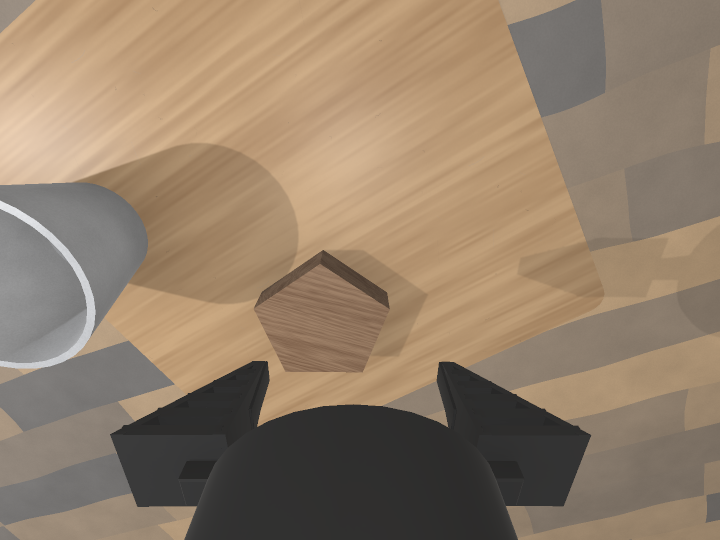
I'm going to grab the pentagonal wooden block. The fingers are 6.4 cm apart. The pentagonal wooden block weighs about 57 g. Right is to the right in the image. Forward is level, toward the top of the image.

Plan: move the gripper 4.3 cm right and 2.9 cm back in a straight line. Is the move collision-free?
Yes
